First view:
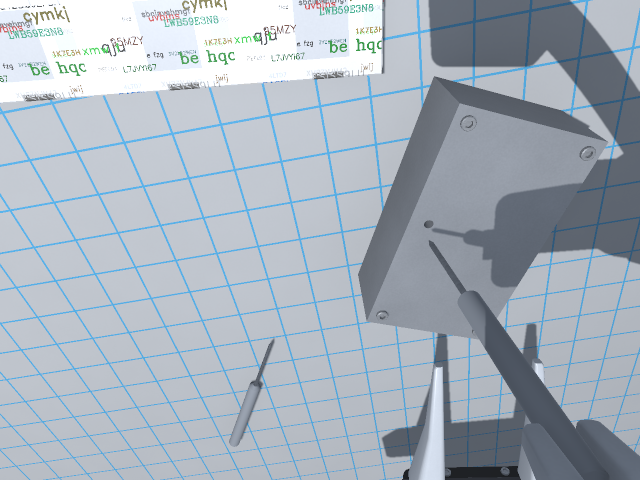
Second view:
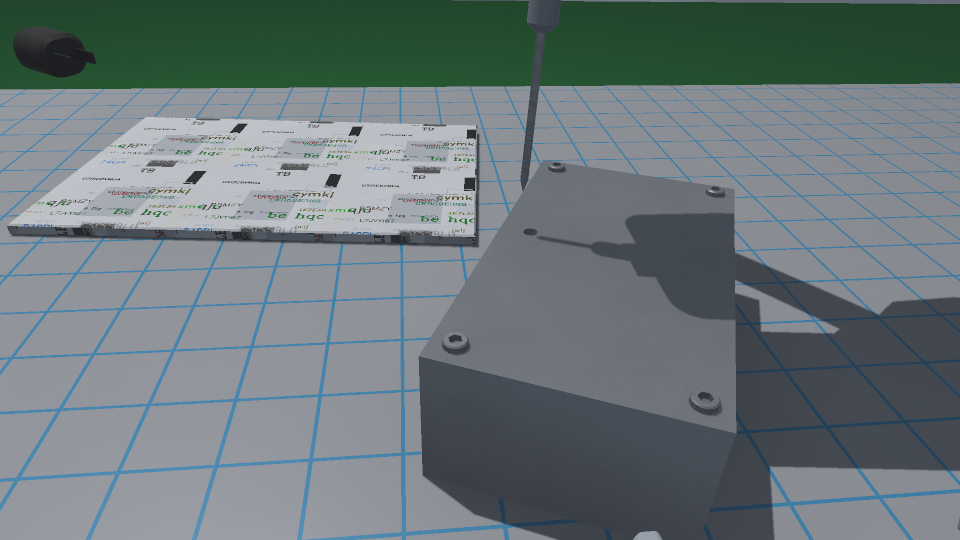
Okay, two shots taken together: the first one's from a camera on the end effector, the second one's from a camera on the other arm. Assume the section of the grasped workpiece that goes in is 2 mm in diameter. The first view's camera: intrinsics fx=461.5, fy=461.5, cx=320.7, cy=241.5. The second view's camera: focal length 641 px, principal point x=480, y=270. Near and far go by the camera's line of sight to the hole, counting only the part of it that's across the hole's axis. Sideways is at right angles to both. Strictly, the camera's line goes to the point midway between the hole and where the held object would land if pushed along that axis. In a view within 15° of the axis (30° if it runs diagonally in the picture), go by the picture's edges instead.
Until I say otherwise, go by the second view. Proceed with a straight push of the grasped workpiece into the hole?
No. Tilt the grasped workpiece's rear end 2° left and 7° towards the camera, pivoting on its tip. Shift the grasped workpiece 2.7 mm right. Then slide it straight in.
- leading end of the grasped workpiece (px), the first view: x=429, y=240
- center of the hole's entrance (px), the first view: x=428, y=224
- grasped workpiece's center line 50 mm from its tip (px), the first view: x=483, y=322
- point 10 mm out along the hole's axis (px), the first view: x=435, y=238
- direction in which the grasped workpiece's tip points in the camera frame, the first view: [-0.09, -0.45, 0.89]
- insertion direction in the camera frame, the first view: [-0.05, -0.56, 0.83]
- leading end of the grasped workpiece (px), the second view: x=522, y=191
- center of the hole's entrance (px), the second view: x=530, y=231
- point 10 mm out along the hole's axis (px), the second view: x=533, y=197
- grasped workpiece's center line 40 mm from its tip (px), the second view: x=542, y=19
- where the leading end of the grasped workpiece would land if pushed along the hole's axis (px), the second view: x=520, y=231
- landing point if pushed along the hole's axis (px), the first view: x=422, y=224
